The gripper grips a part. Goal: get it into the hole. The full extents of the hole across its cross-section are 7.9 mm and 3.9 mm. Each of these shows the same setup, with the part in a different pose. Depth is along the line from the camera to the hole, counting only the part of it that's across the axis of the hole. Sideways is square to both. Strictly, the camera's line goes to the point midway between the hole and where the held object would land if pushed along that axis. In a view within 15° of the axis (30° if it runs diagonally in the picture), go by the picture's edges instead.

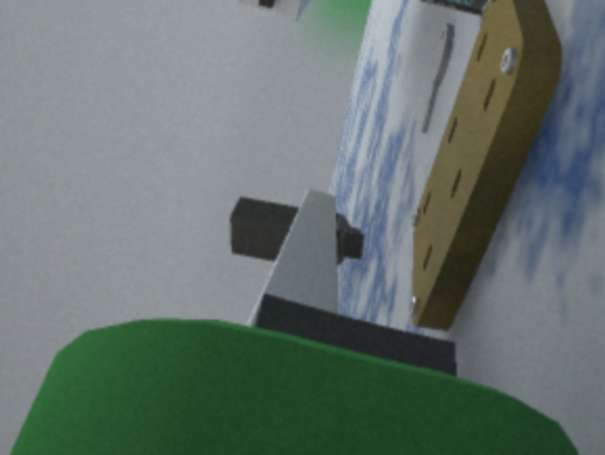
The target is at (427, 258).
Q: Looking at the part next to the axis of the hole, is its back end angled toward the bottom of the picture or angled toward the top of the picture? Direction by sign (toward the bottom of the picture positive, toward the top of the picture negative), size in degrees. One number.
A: 3.3
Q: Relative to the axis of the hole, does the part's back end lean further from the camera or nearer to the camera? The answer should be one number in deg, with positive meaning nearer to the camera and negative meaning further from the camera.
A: -9.5
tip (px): (363, 247)
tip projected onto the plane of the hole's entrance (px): (427, 260)

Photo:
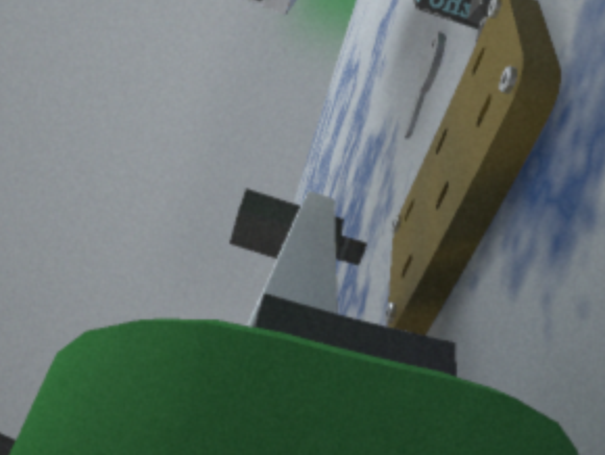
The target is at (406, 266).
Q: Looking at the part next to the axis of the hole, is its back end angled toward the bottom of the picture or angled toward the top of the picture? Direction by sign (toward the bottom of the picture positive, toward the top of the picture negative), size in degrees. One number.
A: 0.0
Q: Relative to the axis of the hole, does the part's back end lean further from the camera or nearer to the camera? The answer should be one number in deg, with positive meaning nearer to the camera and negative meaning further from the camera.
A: 0.0
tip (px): (362, 254)
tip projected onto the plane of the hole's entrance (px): (406, 266)

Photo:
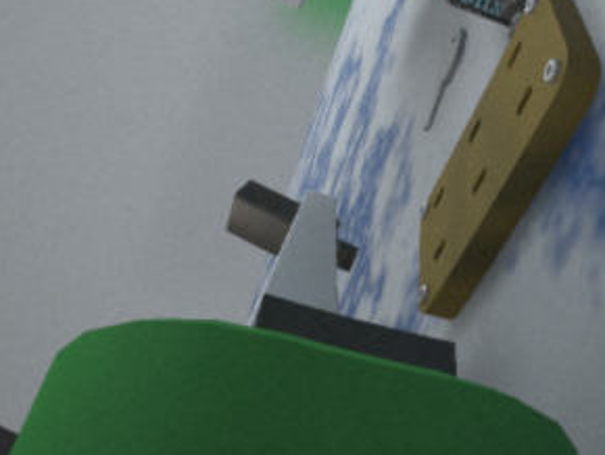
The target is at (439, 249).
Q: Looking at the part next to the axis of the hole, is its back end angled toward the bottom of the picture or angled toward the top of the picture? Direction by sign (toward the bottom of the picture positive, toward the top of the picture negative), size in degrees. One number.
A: -7.0
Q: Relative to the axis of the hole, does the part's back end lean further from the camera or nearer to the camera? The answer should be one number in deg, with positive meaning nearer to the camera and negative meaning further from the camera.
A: -15.8
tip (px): (354, 260)
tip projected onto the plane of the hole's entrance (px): (438, 284)

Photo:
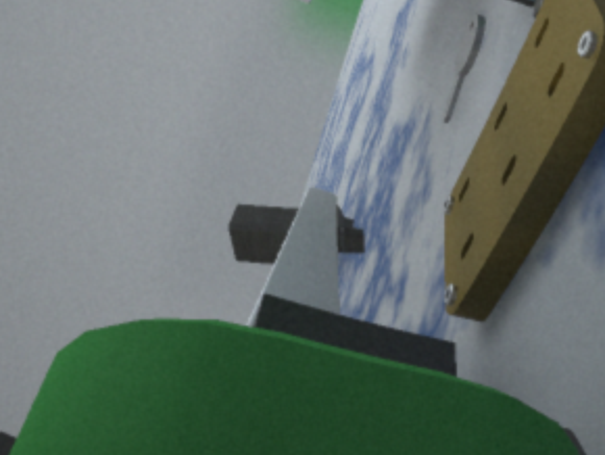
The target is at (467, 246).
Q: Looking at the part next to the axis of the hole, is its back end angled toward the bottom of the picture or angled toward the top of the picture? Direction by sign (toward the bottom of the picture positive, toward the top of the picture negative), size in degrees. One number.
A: 13.6
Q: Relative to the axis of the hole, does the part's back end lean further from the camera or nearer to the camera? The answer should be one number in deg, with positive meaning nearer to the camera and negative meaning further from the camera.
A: -15.8
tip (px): (363, 241)
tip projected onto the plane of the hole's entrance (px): (455, 265)

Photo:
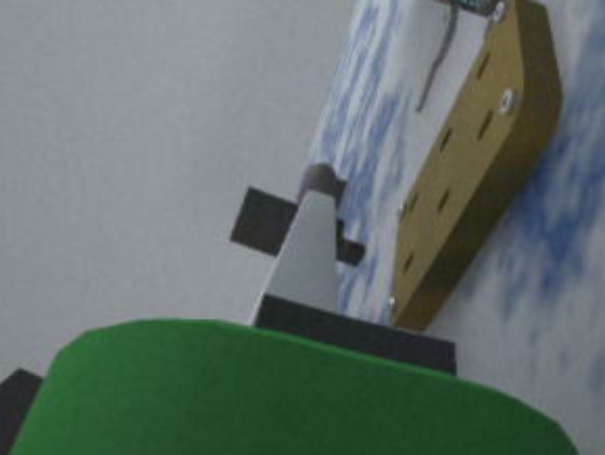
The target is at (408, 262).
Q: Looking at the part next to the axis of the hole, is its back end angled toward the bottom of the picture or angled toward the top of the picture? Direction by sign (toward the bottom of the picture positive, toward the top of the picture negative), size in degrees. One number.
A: -2.4
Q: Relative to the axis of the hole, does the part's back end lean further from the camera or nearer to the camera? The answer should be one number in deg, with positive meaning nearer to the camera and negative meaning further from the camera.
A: 3.0
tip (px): (361, 256)
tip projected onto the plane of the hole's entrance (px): (409, 269)

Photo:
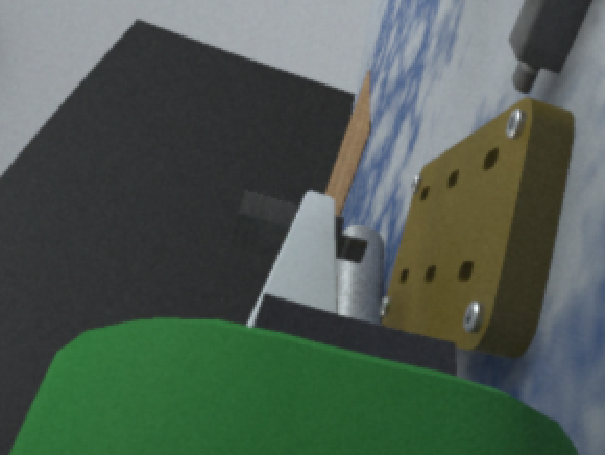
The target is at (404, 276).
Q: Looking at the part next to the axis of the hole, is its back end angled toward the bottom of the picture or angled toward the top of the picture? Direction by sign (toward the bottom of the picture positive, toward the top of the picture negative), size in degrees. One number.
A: 2.4
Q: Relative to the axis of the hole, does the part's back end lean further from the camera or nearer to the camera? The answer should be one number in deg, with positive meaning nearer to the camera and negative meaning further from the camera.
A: 1.2
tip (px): (363, 252)
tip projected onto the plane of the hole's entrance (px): (406, 263)

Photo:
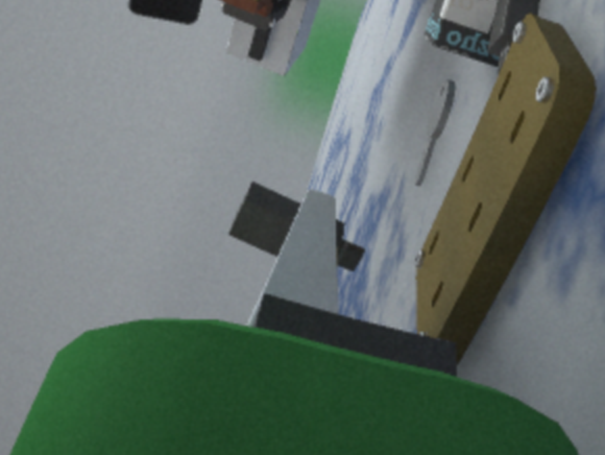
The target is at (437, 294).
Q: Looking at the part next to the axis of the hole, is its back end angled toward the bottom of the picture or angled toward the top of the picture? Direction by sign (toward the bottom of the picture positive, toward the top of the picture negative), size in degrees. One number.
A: -6.6
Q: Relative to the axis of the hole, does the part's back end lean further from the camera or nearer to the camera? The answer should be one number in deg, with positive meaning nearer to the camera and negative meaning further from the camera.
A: 4.5
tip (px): (359, 260)
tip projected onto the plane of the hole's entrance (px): (436, 281)

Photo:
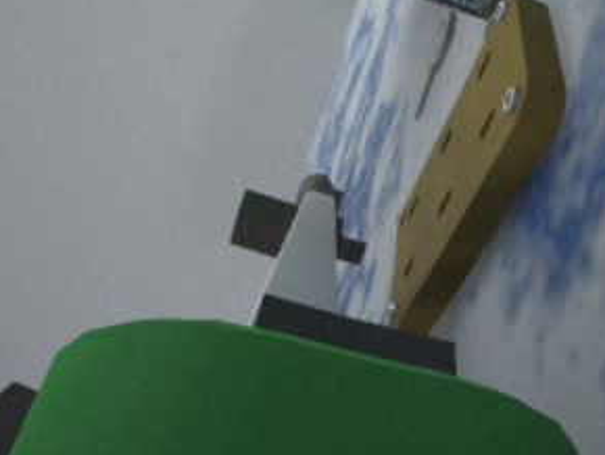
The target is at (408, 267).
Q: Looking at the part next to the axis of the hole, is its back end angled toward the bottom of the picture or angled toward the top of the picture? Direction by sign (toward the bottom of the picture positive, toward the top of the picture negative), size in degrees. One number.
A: 0.0
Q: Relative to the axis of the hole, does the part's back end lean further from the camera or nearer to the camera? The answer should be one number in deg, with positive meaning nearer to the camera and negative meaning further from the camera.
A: 0.0
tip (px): (362, 254)
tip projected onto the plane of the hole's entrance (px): (408, 266)
